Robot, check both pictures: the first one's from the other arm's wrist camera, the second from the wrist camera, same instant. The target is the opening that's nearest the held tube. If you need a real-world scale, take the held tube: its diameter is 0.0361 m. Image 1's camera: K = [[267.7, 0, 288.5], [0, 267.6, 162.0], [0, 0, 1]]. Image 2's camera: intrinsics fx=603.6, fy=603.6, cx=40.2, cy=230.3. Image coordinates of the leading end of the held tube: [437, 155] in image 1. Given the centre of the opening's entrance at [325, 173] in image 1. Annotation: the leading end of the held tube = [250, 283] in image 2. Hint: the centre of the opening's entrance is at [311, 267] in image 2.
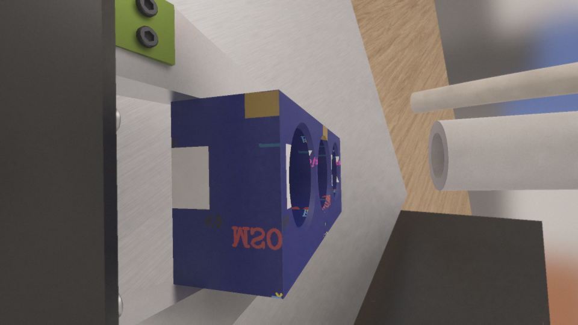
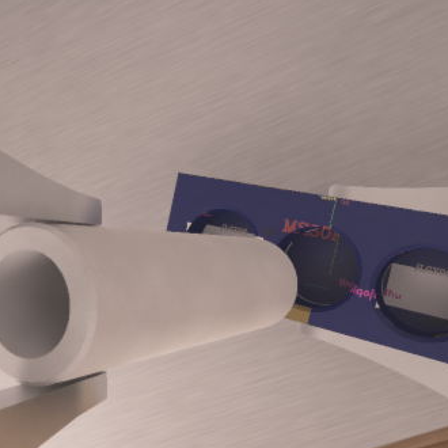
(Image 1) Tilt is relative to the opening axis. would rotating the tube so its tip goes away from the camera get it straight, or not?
yes
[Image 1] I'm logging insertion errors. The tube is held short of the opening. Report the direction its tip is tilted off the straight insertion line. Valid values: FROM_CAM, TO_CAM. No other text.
TO_CAM
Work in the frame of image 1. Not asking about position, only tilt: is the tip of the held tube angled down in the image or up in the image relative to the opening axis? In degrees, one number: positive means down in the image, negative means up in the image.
0.7
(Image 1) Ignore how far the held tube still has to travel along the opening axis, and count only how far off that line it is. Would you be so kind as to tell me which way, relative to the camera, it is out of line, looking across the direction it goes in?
Away from the camera
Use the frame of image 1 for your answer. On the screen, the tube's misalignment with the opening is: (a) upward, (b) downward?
(a) upward
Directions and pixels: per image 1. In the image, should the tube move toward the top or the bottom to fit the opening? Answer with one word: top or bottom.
bottom
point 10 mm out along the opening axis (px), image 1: [343, 173]
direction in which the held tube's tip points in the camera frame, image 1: [-0.97, 0.04, 0.25]
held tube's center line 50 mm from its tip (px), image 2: [196, 288]
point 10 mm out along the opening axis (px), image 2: [306, 267]
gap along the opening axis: 56.8 mm
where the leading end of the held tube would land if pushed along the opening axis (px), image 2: [286, 278]
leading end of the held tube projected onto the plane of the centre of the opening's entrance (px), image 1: [327, 159]
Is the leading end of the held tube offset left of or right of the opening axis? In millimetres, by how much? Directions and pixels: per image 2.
left, 11.0 mm
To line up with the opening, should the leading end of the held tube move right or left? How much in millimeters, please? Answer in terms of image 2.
right, 11.0 mm
